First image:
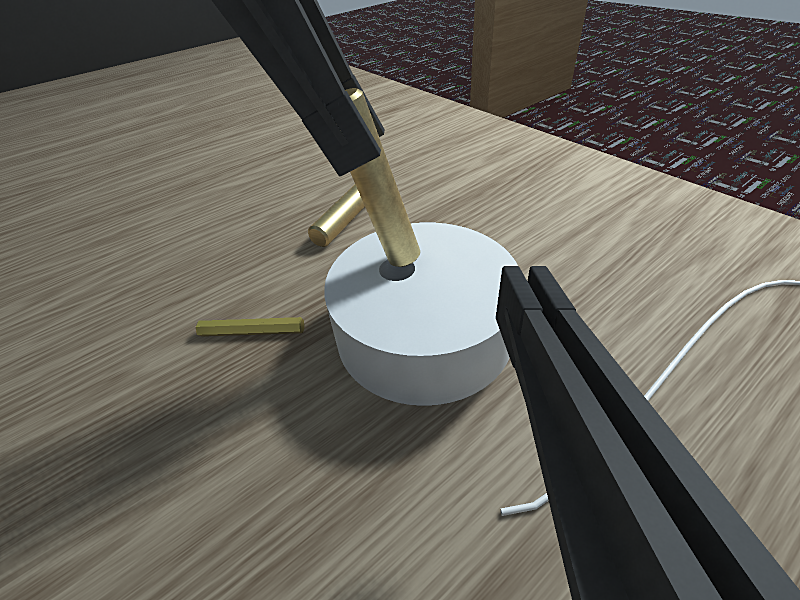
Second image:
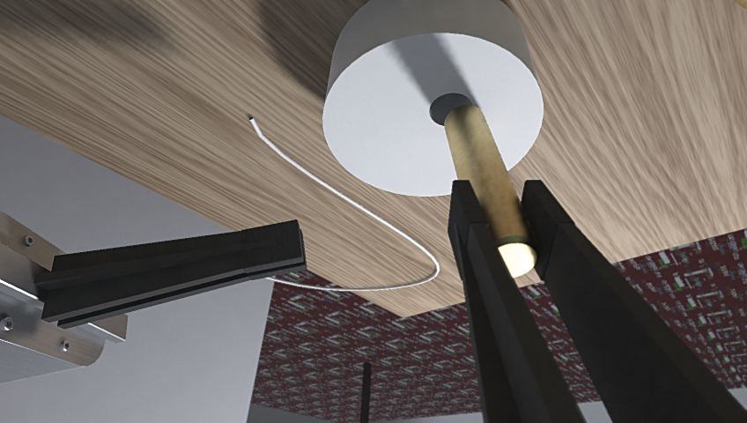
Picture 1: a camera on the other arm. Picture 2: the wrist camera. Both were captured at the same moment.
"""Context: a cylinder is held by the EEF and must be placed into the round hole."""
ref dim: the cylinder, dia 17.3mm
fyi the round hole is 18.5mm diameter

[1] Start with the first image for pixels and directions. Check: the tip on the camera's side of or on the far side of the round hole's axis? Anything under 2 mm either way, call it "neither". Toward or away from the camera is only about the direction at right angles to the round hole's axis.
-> far side

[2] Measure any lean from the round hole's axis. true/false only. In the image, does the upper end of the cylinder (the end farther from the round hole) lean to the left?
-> true

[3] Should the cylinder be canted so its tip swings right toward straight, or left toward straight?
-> Left

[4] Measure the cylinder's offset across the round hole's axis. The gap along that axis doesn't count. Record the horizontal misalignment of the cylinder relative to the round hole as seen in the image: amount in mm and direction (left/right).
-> 4.7 mm right

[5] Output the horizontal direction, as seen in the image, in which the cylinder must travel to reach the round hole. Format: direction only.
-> left

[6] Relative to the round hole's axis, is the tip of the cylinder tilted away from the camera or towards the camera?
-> towards

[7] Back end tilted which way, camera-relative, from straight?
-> Away from the camera.
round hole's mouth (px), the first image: [397, 268]
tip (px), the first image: [405, 258]
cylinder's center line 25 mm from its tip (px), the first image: [389, 217]
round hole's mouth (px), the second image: [450, 110]
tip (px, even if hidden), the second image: [463, 121]
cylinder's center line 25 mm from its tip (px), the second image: [474, 152]
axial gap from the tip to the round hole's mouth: 2.0 mm
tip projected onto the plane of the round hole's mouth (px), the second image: [463, 118]
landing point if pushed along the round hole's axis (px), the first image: [405, 261]

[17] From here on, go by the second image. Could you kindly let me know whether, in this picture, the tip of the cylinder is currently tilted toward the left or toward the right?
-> The tip is tilted toward the left.

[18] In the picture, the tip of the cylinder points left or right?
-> left
